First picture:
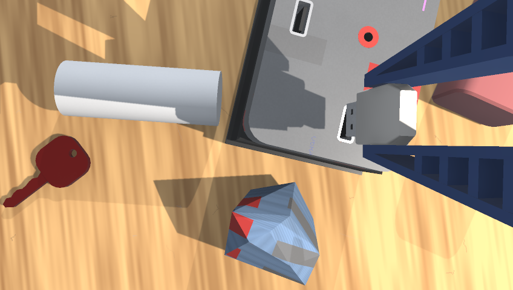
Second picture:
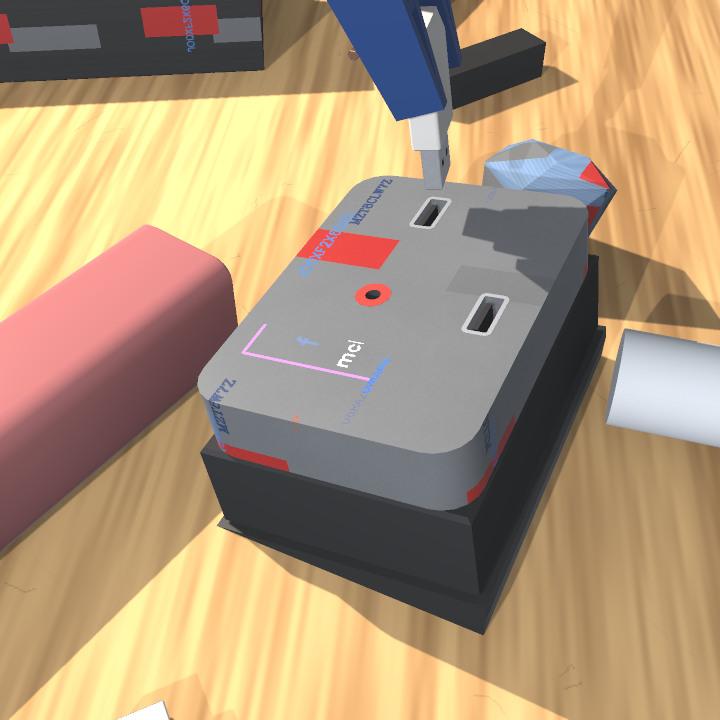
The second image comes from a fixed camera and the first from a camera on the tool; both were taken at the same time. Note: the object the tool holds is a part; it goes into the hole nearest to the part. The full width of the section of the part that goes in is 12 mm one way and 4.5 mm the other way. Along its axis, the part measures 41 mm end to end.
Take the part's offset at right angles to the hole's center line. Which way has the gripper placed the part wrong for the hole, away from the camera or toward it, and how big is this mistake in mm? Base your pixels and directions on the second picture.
Toward the camera, 2 mm.
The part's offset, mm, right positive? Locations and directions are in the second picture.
3 mm
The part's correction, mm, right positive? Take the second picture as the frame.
-3 mm
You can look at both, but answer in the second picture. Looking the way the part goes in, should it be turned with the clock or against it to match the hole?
With it
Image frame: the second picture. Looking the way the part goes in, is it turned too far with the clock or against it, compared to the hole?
Against it
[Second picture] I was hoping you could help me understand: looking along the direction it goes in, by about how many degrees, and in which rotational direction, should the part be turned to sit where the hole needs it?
12° clockwise
